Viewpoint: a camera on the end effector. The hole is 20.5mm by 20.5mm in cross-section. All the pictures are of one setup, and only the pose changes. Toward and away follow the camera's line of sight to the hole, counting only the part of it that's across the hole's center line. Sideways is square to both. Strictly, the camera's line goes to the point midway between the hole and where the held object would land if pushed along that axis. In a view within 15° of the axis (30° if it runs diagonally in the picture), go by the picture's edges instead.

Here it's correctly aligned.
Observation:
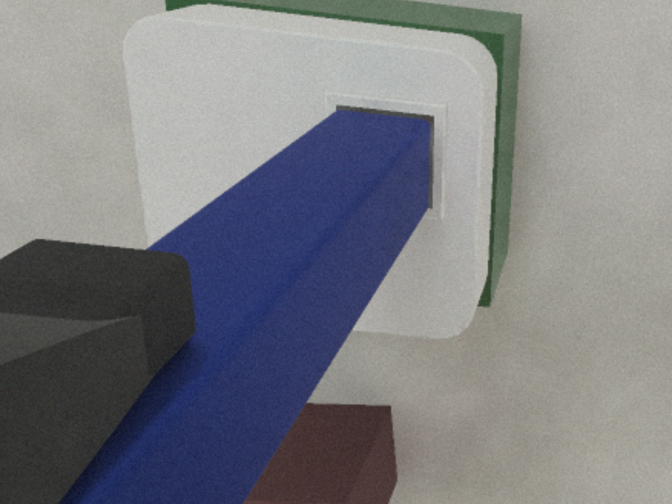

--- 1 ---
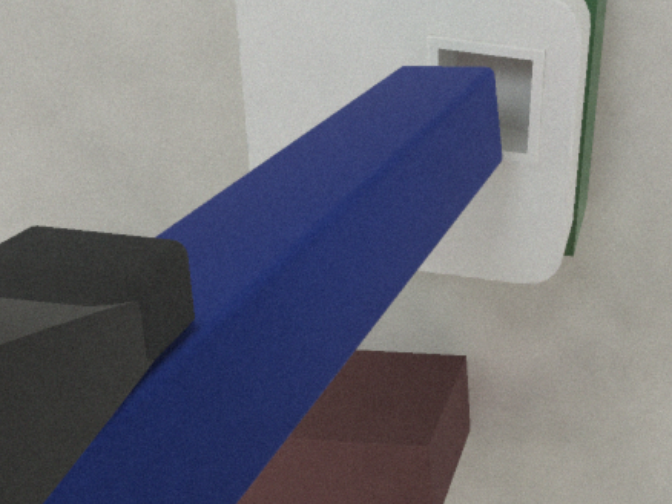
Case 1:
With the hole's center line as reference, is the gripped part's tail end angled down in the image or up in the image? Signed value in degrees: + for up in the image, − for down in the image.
-3
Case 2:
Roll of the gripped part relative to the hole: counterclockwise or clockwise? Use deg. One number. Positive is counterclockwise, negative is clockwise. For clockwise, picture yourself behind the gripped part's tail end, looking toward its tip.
7
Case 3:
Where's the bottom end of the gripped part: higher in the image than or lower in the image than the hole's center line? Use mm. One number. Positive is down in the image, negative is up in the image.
-0.4
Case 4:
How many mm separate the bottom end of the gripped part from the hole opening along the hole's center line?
14.3 mm

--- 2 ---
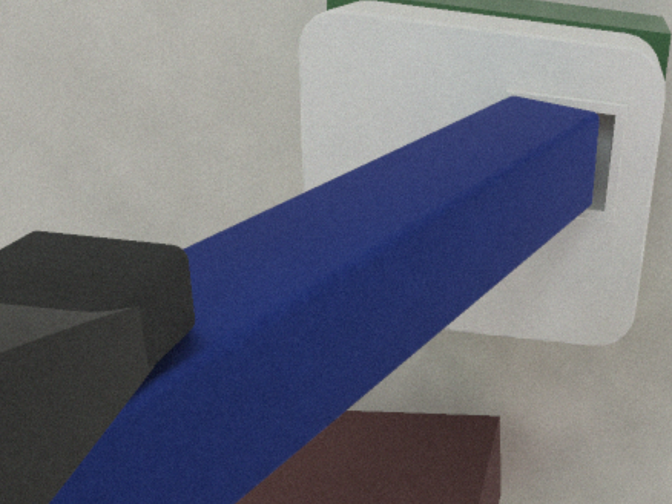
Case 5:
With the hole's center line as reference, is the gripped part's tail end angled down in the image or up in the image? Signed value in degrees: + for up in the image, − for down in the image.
-2
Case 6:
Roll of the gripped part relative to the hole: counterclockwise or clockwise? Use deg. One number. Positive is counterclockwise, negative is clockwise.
0
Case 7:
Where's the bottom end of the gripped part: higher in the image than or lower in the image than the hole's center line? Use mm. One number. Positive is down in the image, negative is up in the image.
-2.2
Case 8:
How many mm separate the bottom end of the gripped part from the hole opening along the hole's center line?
Can't tell exactly when looking along the axis: probably 0 to 12 mm. A side view would settle it.

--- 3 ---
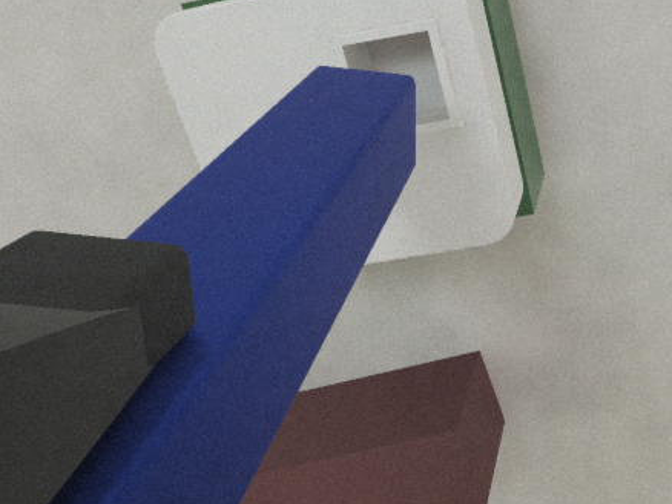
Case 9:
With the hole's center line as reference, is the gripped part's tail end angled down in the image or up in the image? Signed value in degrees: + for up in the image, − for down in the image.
-4
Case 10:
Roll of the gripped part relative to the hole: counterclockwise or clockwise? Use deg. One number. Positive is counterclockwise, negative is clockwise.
-16
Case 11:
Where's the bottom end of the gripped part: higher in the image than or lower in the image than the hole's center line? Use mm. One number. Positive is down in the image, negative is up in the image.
2.2
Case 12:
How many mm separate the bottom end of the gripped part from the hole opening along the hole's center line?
29.6 mm

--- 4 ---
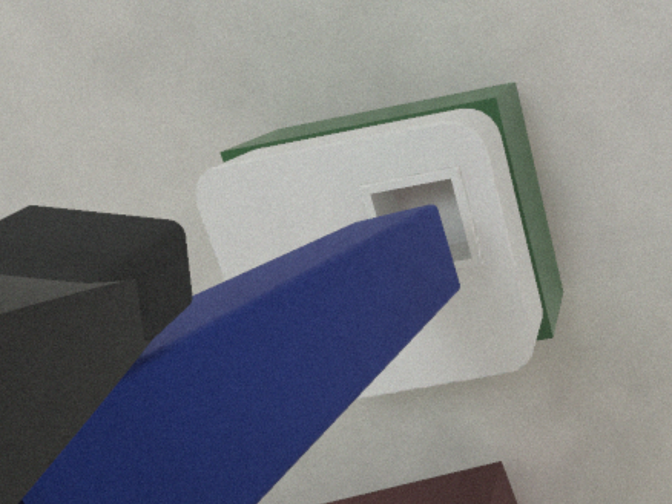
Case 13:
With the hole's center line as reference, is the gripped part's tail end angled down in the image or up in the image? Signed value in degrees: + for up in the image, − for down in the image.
6
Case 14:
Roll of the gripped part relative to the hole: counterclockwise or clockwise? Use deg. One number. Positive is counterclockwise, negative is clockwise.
2
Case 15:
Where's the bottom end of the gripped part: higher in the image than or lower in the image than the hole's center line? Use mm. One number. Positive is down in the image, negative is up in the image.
0.4
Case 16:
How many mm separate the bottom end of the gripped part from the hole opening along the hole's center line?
26.4 mm

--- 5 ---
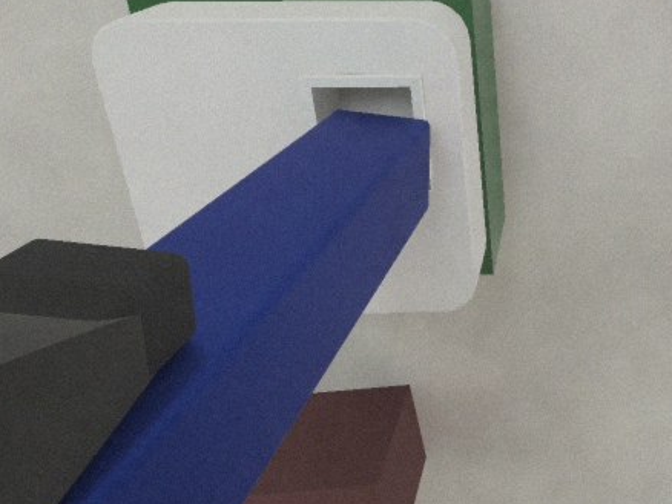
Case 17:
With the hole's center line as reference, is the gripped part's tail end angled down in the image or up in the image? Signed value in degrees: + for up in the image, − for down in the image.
3
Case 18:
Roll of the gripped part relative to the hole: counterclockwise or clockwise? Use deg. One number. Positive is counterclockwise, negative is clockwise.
-7
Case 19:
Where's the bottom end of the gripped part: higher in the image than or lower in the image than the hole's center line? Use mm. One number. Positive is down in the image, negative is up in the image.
4.5
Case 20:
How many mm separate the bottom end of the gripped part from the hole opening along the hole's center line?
4.0 mm

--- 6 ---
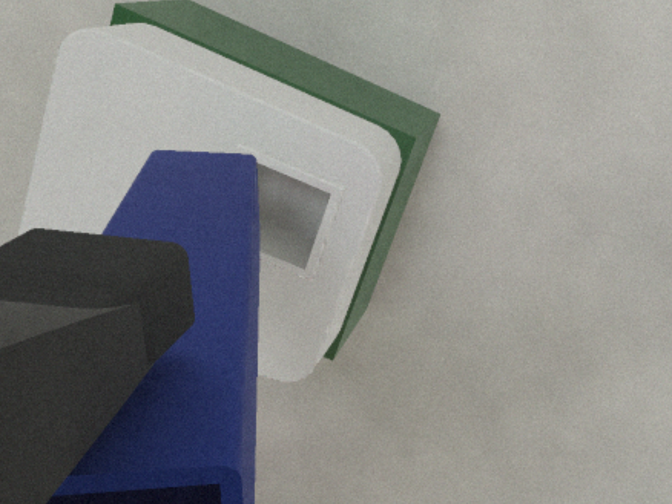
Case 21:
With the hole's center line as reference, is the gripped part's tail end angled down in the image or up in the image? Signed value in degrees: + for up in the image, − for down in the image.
0
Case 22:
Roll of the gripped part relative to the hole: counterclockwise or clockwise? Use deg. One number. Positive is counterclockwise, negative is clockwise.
19
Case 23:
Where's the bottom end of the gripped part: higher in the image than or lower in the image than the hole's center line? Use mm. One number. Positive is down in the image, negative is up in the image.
-9.1
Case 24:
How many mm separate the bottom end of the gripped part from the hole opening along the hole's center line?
23.2 mm

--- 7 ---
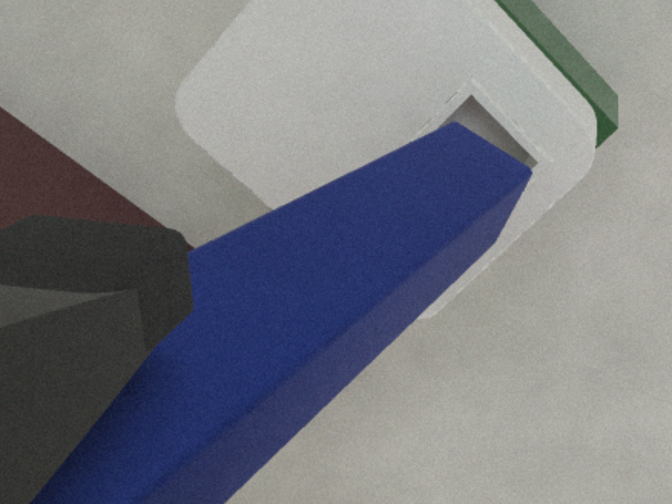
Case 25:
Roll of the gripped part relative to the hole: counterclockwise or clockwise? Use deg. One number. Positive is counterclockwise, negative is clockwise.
17
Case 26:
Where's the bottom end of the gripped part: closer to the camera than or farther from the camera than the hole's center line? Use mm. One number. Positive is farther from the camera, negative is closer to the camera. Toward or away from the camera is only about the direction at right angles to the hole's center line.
1.0
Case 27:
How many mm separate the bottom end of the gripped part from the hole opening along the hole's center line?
12.4 mm
